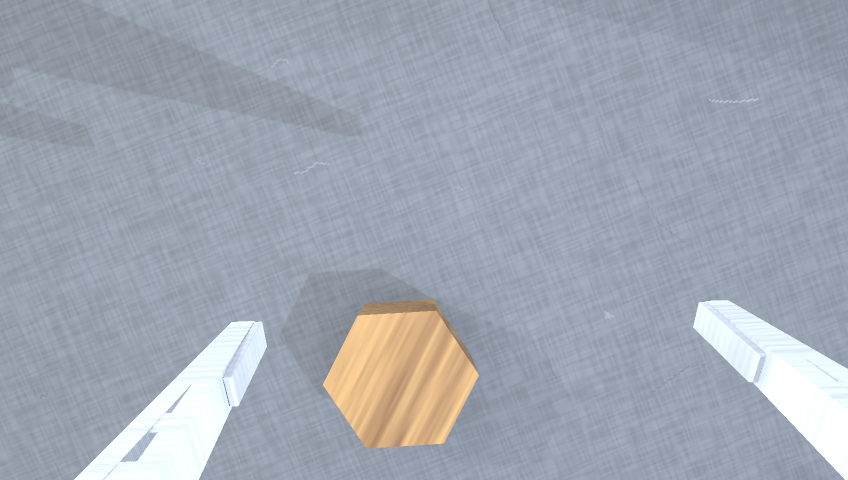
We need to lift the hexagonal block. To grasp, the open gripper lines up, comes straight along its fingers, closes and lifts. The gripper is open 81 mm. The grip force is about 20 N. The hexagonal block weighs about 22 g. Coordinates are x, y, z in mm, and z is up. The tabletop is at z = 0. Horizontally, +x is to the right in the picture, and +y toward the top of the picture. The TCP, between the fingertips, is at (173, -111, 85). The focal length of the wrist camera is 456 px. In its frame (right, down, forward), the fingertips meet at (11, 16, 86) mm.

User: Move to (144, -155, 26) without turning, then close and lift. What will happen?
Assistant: The fingers miss it, and close on air.
